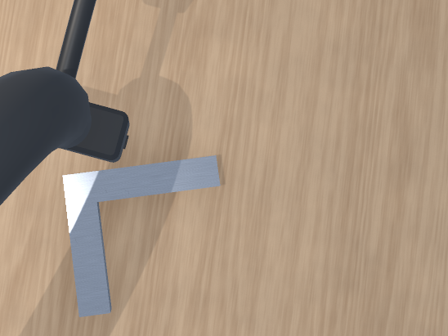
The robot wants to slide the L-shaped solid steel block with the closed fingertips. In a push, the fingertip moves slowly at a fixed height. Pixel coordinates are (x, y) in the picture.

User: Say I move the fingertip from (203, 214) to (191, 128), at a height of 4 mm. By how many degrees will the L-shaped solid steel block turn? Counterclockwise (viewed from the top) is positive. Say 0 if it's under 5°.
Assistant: 34
